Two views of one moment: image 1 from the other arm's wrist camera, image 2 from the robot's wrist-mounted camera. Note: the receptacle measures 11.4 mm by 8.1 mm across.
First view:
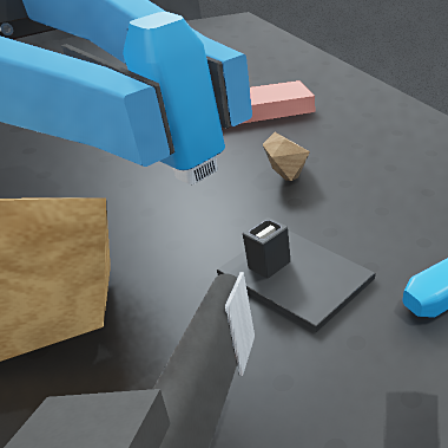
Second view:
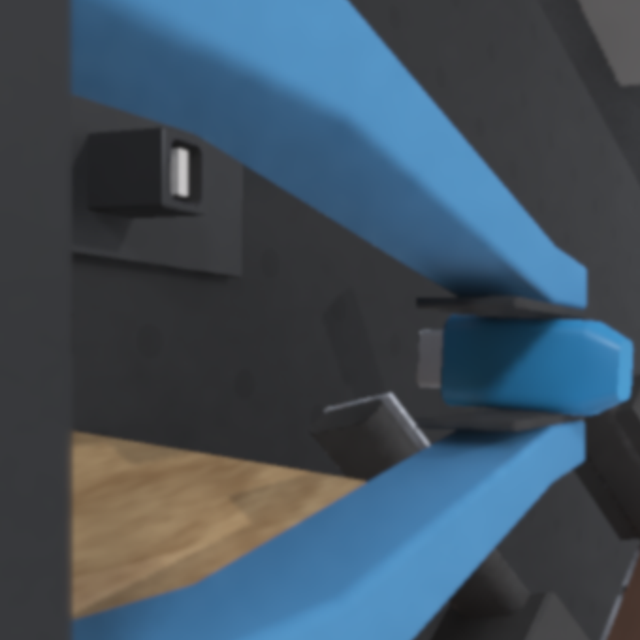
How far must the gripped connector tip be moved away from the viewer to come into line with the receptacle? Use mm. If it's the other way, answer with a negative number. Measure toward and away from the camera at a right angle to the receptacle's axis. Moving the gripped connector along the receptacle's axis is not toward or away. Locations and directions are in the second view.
-8.9
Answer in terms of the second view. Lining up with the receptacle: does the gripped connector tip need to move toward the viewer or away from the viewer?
Toward
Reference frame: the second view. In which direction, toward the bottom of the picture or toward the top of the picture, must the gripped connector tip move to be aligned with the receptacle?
Up
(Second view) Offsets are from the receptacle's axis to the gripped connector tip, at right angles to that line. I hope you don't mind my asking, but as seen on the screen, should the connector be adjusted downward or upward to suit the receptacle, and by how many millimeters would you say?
Upward, 36.1 mm
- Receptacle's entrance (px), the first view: [265, 229]
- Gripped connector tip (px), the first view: [197, 173]
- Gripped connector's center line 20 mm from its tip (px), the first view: [179, 104]
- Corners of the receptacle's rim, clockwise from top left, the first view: [247, 232], [267, 219], [282, 226], [262, 240]
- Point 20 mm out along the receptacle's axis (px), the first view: [259, 185]
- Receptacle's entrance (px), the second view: [186, 172]
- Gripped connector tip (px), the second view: [427, 358]
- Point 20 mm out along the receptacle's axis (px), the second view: [274, 166]
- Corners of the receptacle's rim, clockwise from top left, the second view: [170, 137], [201, 147], [201, 205], [170, 198]
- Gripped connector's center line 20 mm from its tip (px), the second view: [524, 364]
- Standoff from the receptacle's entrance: 44.6 mm
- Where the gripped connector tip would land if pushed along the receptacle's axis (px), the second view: [232, 356]
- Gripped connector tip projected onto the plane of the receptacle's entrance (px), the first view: [223, 289]
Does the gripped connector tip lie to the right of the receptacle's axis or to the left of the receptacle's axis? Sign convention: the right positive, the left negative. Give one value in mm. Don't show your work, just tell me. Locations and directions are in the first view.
-18.6
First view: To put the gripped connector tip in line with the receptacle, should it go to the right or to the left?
Right
